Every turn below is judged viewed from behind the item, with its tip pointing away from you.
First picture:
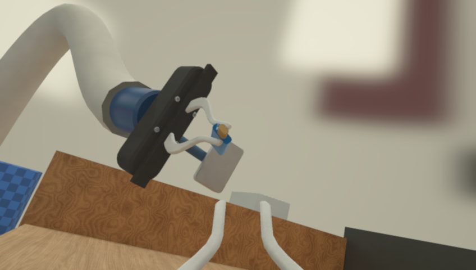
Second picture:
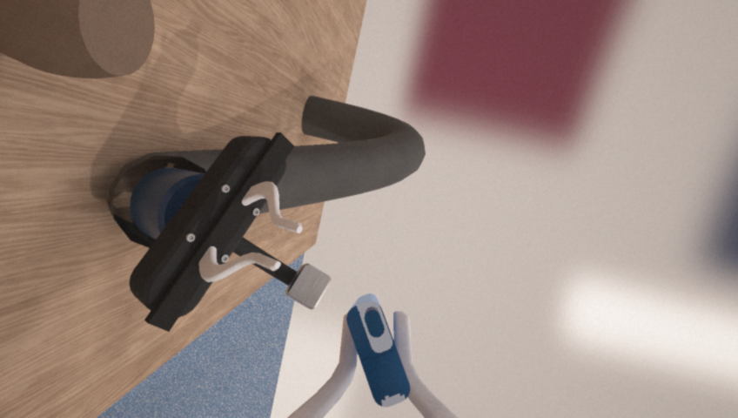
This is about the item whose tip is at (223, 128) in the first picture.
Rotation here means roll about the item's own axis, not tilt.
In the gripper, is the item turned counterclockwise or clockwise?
counterclockwise
